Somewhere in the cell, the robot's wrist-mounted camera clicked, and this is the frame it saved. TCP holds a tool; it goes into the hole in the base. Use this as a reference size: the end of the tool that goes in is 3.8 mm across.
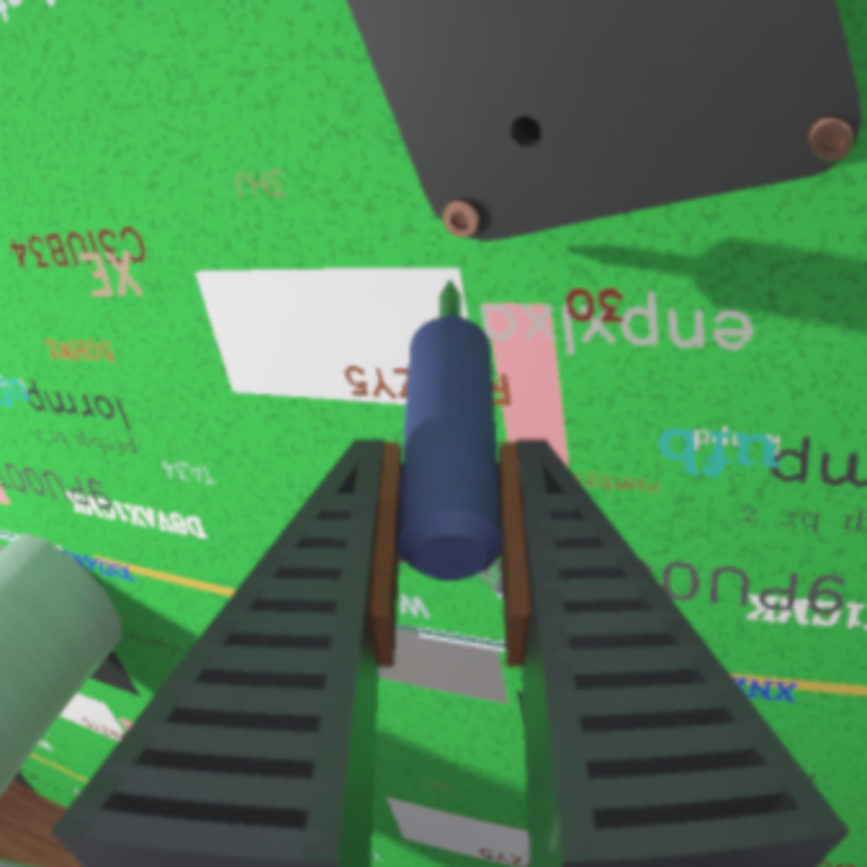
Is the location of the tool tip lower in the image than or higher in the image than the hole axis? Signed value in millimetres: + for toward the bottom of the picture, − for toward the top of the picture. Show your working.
Tip at x=450, y=280, hole at x=526, y=131
Gap along the axis ≈ 0.3 mm
Pushed straight in, it lands at x=450, y=279
Its miss has a component of 158.6 px toward the bottom of the picture
Scale that way ≈ 5.6 px/mm
Offset = 158.6 / 5.6 = 28.3 mm
Answer: +28.3
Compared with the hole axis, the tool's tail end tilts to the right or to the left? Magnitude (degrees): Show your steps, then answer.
Tip at x=450, y=280
50 mm back along its center line: x=450, y=482
If it were straight, that would be at x=310, y=445
The difference has a component of 131.5 px to the right
At about 7.29 px/mm, that's 131.5 / 7.29 = 18.0 mm
Its tail end leans asin(18.0 / 50) = 21° that way, so its tip points to the left
Answer: Right, 21°
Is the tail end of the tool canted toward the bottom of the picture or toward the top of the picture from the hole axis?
Down
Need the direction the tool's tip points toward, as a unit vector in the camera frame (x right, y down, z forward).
[0.00, -0.62, 0.79]
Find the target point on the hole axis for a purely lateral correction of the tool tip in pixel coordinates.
x=525, y=132
